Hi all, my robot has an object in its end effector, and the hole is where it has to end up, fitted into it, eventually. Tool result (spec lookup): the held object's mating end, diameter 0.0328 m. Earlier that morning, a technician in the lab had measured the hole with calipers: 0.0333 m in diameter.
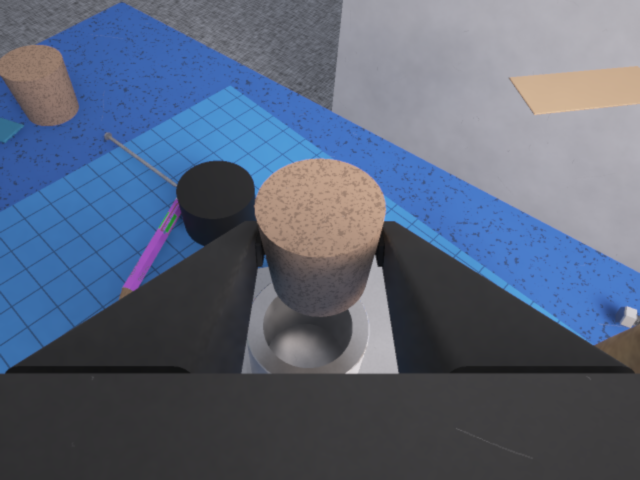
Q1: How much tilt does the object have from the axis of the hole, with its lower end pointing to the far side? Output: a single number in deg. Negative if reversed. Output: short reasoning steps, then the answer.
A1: Lower end at (319, 274)
30 mm back along its center line: (320, 214)
If it were straight, that would be at (326, 216)
The difference has a component of 2.3 px to the far side
At about 2.88 px/mm, that's 2.3 / 2.88 = 0.8 mm
Its rear end leans asin(0.8 / 30) = 2° that way, so its lower end points to the near side
=> -2
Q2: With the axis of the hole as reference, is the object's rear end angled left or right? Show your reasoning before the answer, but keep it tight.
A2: Lower end at (319, 274)
30 mm back along its center line: (320, 214)
If it were straight, that would be at (326, 216)
The difference has a component of 6.2 px left
At about 3.68 px/mm, that's 6.2 / 3.68 = 1.7 mm
Its rear end leans asin(1.7 / 30) = 3° that way, so its lower end points right
=> Left
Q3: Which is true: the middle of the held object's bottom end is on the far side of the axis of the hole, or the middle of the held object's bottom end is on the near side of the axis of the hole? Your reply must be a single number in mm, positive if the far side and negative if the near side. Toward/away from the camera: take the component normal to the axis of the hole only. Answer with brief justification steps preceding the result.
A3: Lower end at (319, 274), hole at (308, 324)
Gap along the axis ≈ 31.1 mm
Pushed straight in, it lands at (314, 317)
Its miss has a component of 7.8 px to the far side
Scale that way ≈ 2.45 px/mm
Offset = 7.8 / 2.45 = 3.2 mm
=> +3.2
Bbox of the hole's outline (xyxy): [263, 285, 352, 368]
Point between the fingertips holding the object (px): (319, 232)
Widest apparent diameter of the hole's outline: 90 px
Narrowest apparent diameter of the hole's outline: 82 px
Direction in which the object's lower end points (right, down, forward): [-0.01, 0.60, 0.80]
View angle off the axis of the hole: 25 deg
